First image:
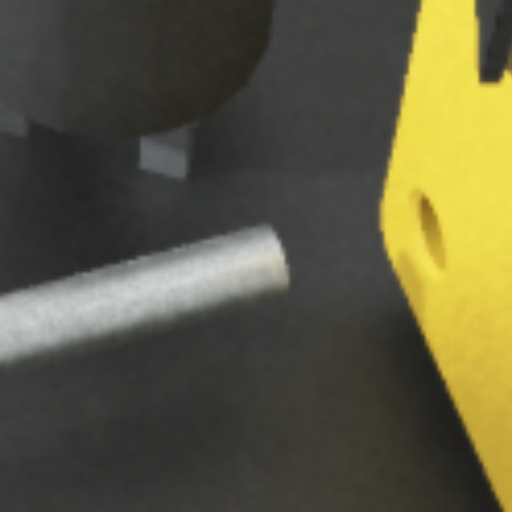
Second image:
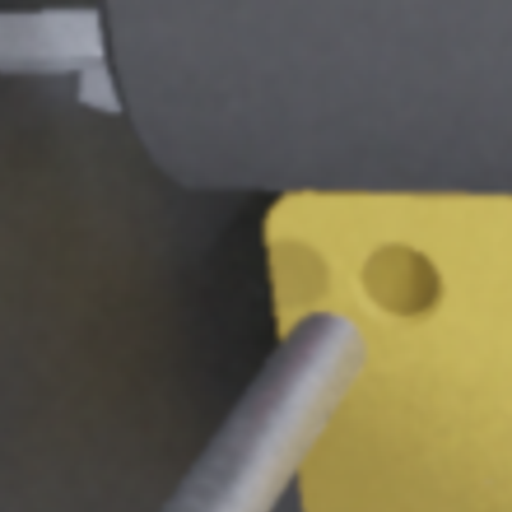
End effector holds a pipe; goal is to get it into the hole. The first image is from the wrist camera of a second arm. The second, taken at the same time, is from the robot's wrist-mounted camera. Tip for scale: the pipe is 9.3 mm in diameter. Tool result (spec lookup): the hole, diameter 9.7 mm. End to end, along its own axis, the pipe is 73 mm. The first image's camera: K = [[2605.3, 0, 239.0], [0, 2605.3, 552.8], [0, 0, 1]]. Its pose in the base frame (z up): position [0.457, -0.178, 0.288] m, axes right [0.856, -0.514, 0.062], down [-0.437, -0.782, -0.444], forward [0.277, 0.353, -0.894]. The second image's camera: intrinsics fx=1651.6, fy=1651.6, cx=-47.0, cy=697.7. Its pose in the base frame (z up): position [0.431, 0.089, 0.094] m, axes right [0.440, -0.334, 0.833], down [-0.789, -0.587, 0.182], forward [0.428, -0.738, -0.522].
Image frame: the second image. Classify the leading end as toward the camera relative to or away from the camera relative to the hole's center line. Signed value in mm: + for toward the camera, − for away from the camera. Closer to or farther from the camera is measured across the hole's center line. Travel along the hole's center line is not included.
+1.6
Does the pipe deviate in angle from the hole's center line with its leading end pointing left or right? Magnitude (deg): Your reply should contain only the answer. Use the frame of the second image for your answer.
0°
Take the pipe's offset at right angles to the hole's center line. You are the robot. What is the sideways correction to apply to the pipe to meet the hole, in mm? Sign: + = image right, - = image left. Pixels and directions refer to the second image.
+2.7 mm
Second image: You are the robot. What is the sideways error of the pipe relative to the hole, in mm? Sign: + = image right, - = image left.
-2.7 mm
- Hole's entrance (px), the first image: (426, 234)
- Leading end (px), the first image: (275, 261)
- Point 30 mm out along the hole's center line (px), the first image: (193, 299)
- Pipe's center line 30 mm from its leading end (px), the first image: (38, 326)
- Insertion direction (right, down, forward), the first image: [0.94, -0.28, 0.20]
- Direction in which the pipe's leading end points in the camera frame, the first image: [0.94, -0.28, 0.20]
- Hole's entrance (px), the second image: (396, 285)
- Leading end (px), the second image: (327, 347)
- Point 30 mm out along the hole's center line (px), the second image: (303, 425)
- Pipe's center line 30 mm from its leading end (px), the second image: (221, 502)
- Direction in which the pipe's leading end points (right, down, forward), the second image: [0.50, -0.66, 0.56]
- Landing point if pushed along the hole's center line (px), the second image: (383, 264)
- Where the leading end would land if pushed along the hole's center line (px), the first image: (416, 222)
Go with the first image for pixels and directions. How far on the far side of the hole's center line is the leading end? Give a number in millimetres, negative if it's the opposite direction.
+2.6
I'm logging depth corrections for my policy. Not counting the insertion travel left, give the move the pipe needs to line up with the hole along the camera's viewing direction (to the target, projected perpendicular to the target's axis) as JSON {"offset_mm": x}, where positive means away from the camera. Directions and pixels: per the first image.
{"offset_mm": -2.6}
